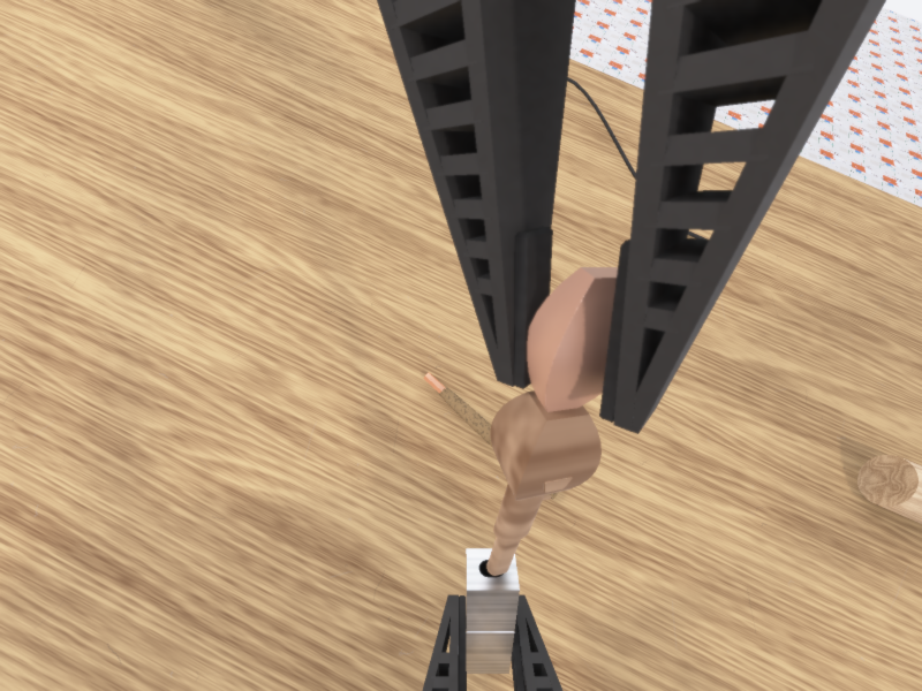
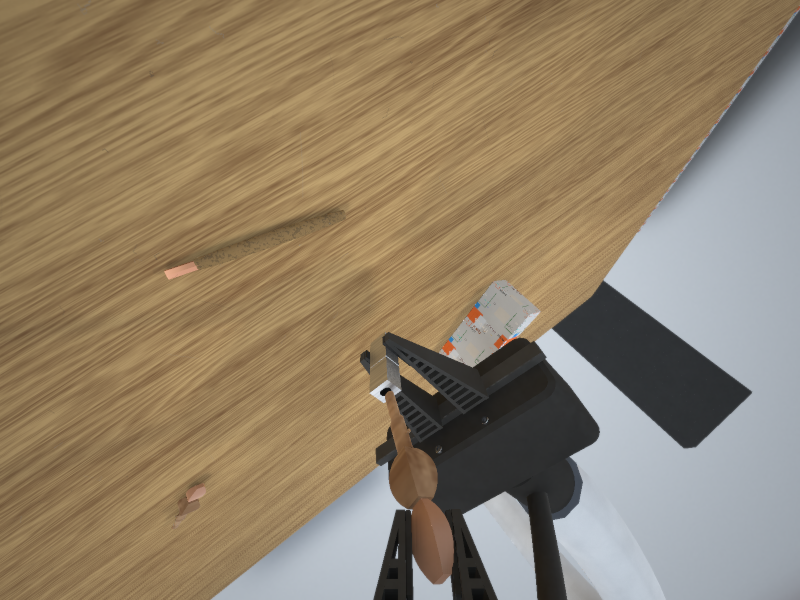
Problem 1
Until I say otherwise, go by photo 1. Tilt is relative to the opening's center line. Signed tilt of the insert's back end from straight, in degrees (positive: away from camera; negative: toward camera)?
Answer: -5°

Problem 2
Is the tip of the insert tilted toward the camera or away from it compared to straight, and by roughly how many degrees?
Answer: Away from the camera, 5°

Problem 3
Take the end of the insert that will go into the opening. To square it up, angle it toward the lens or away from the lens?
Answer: Toward the lens

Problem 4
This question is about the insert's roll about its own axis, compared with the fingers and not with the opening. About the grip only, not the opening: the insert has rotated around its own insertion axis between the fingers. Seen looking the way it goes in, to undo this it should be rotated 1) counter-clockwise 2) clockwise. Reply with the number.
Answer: 1

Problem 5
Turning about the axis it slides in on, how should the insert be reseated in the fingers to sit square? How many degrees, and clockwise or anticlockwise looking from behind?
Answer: 31 degrees anticlockwise

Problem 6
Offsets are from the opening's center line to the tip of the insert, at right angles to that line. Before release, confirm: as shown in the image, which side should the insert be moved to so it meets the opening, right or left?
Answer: Left

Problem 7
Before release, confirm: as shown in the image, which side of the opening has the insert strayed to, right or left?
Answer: Right

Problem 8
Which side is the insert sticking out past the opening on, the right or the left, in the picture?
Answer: right

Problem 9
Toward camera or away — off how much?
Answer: 1 mm toward the camera.

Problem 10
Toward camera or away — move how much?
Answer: 1 mm away from the camera.

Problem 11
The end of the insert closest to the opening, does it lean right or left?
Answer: It leans left.

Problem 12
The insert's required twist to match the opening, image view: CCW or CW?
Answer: CW
